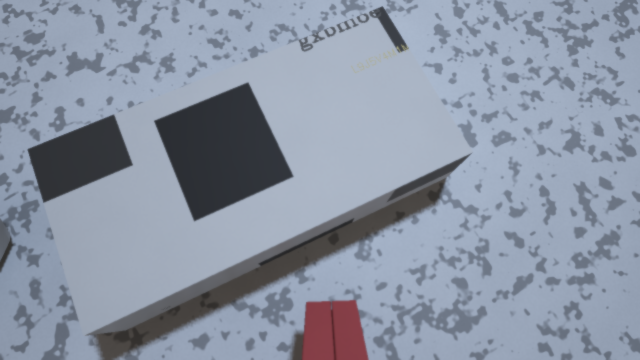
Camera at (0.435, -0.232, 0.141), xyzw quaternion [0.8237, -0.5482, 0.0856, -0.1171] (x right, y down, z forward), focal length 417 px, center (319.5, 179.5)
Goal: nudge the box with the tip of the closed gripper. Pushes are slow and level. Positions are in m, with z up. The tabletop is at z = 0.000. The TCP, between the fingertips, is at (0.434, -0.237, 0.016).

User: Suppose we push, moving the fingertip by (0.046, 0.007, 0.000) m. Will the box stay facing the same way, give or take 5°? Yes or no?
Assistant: No

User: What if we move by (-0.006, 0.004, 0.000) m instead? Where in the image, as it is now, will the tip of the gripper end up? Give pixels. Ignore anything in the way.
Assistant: (308, 329)
